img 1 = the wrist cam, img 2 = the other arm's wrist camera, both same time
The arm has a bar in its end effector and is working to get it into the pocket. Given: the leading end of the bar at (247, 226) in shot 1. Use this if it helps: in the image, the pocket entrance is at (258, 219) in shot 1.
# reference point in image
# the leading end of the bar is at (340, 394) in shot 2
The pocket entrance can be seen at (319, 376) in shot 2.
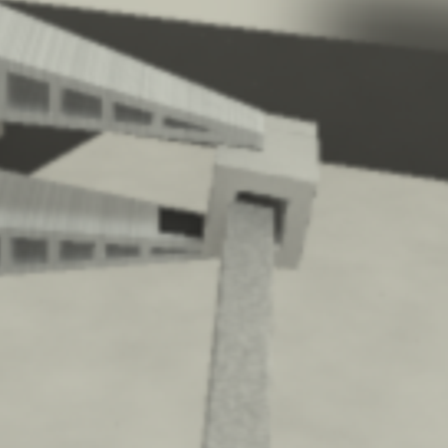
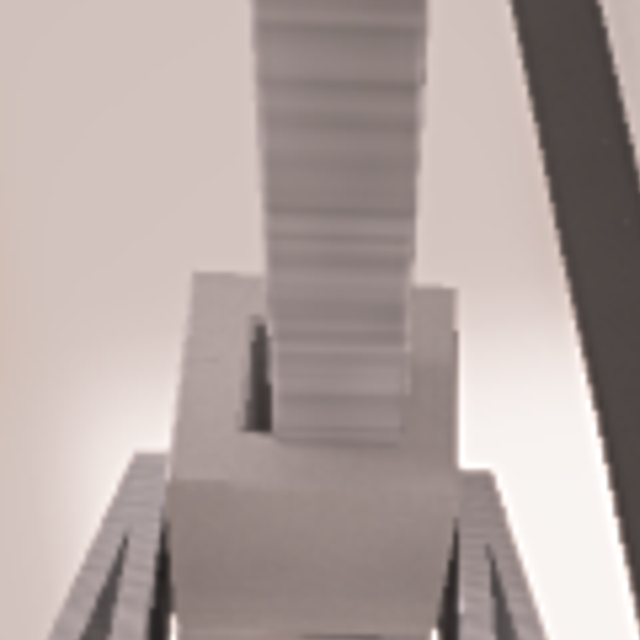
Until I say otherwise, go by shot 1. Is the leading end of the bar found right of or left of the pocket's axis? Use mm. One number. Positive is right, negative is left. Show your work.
Tip at (247, 226), pocket at (258, 219)
Gap along the axis ≈ 0.4 mm
Pushed straight in, it lands at (248, 225)
Its miss has a component of 10.3 px left
Scale that way ≈ 4.57 px/mm
Offset = 10.3 / 4.57 = 2.3 mm
Answer: -2.3
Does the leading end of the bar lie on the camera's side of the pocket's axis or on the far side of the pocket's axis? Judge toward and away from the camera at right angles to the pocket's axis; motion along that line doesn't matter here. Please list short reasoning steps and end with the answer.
Shot 1: tip at (247, 226), pocket at (258, 219)
Shot 2: tip at (340, 394), pocket at (319, 376)
Let g be the gap along the axis, d the offset away from shot 1's camera, and s the offset to the right in shot 1
s ≈ -2.3 mm
In shot 1 it looks 1.4 mm out along the axis: 0.48 g + 0.88 d + 0.01 s = 1.4
In shot 2 it looks -1.3 mm out along the axis: 0.64 g + 0.09 d + 0.76 s = -1.3
Solving: g = 0.5 mm, d = 1.3 mm
Answer: Far side
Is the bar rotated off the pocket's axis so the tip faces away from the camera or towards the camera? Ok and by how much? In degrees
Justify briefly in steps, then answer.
Tip at (247, 226)
50 mm back along its center line: (240, 354)
If it were straight, that would be at (240, 364)
The difference has a component of 10.1 px towards the camera
At about 4.49 px/mm, that's 10.1 / 4.49 = 2.2 mm
Its tail end leans asin(2.2 / 50) = 3° that way, so its tip points away from the camera
Answer: 3° away
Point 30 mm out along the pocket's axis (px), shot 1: (255, 296)
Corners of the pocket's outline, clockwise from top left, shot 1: (237, 191), (288, 200), (279, 247), (229, 238)
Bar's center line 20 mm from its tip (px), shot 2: (341, 208)
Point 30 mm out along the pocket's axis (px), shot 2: (336, 71)
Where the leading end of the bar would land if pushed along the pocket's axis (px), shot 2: (340, 398)
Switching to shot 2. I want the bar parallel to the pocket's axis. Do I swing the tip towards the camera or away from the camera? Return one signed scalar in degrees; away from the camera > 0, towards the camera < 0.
0
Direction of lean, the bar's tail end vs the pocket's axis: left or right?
Left
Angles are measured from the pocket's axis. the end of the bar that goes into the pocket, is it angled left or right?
right
